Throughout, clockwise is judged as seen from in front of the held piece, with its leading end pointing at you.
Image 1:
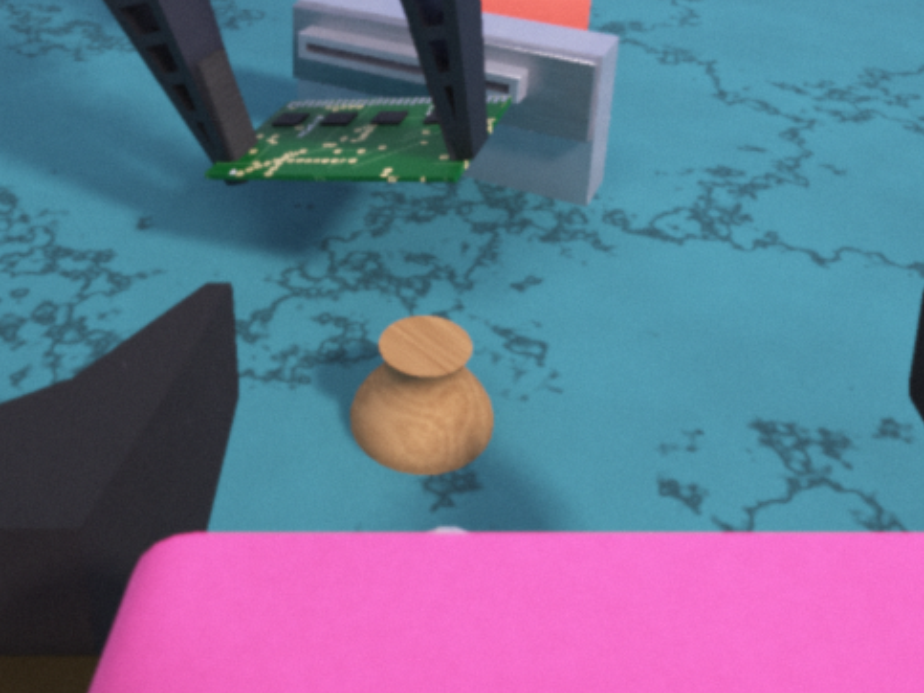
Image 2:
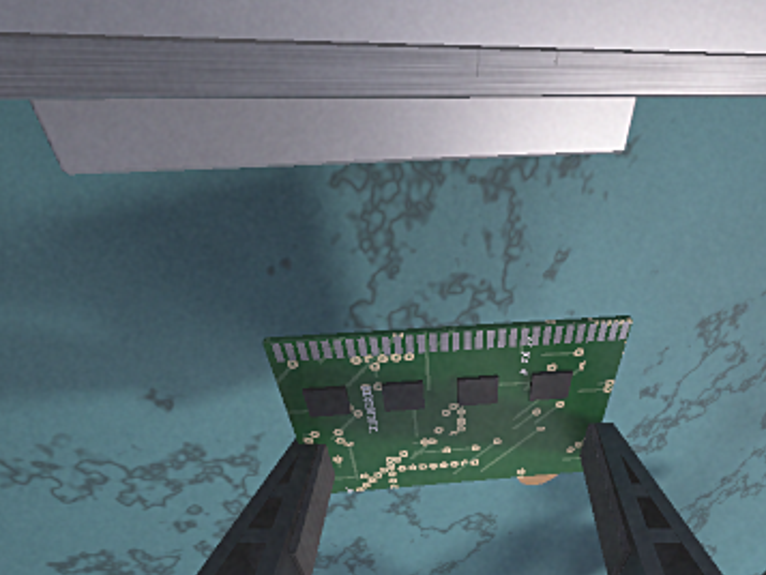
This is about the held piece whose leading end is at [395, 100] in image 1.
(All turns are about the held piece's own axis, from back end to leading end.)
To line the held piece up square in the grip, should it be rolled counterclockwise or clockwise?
clockwise

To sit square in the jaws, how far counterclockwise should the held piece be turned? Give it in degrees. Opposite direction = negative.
-6

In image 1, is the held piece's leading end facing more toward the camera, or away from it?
away
